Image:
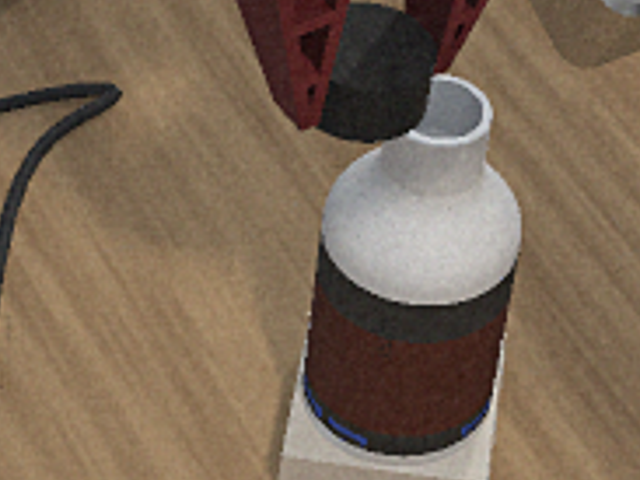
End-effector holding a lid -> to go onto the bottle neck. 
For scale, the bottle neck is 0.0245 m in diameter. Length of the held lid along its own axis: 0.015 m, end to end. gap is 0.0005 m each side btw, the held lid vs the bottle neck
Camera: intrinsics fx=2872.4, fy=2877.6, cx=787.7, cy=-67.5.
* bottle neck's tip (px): (440, 108)
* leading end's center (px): (360, 98)
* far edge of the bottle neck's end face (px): (444, 74)
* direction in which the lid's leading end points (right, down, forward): [-0.21, 0.78, 0.59]
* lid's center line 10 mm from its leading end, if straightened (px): (364, 63)
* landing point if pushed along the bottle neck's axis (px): (342, 238)

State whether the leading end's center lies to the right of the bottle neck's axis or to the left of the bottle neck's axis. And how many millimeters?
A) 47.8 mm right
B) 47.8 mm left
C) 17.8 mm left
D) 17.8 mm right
C

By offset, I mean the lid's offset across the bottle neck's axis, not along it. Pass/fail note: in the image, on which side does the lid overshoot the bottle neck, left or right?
Left

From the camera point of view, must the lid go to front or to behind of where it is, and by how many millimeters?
To behind, 45.2 mm

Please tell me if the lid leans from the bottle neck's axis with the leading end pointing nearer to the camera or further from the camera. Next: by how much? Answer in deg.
nearer, 2°

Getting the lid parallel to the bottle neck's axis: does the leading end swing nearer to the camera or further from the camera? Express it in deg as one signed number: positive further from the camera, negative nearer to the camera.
2
